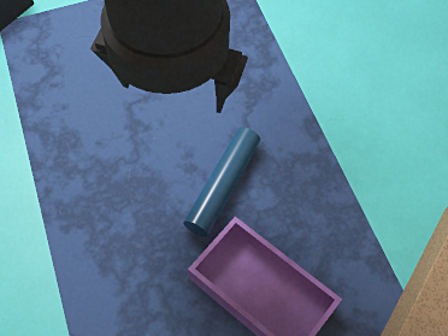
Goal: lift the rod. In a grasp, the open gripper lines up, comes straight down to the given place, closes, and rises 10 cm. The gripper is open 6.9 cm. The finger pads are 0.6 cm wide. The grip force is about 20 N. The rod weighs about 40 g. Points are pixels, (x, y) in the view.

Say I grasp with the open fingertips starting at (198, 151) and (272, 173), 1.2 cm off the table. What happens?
It's held firmly, and lifts cleanly.
